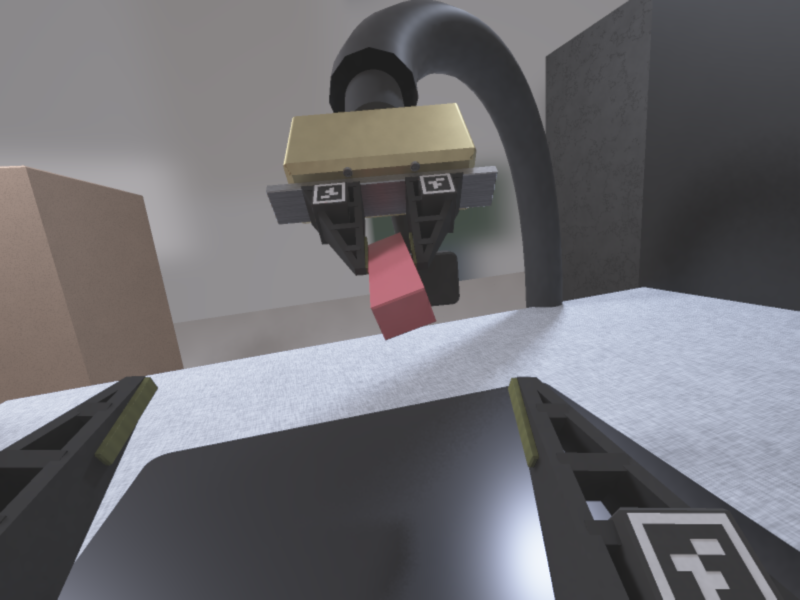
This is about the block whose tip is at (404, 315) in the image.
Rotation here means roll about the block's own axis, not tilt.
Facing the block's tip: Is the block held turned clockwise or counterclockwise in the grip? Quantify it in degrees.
counterclockwise, 16°
